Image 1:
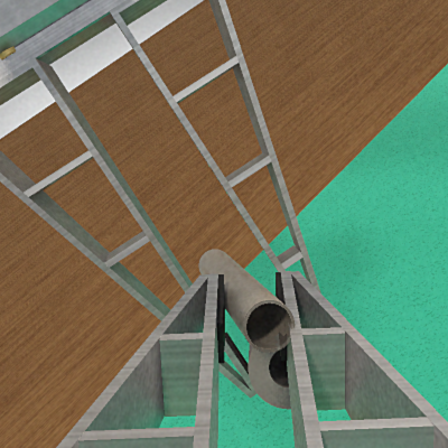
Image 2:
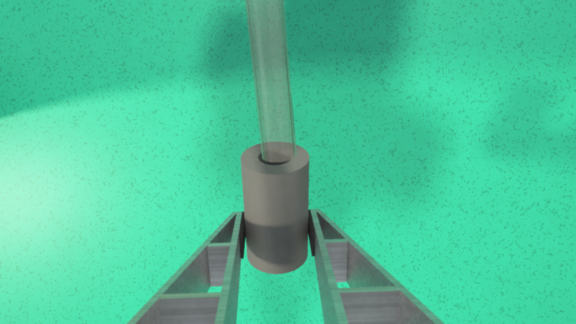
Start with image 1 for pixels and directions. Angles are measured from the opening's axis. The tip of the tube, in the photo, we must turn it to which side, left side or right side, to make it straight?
right
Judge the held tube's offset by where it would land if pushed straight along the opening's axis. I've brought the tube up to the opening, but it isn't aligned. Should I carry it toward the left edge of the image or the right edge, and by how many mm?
The right edge, 18.3 mm
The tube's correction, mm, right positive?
18.3 mm
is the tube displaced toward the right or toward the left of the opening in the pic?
toward the left
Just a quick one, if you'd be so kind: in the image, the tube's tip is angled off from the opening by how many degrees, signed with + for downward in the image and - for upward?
-5°
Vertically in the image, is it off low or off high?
High
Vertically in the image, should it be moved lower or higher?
Lower
